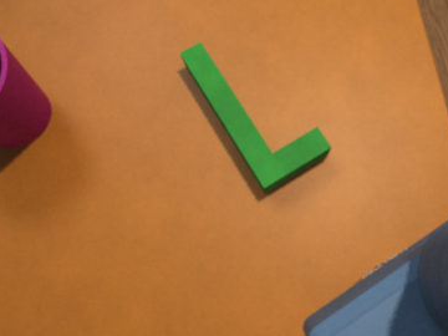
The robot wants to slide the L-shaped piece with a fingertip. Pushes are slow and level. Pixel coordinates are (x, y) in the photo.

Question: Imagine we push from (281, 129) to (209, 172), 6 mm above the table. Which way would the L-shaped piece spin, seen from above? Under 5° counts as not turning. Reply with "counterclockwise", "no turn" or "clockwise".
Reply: clockwise
